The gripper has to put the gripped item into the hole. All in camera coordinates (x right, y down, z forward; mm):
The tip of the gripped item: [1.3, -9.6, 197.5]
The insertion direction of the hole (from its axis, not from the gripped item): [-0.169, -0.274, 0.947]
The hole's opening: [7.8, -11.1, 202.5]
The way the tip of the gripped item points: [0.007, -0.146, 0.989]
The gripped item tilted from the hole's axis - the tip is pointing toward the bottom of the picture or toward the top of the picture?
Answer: Down

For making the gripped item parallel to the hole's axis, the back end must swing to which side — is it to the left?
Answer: No

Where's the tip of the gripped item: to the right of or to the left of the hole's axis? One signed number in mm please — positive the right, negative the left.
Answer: -7.3
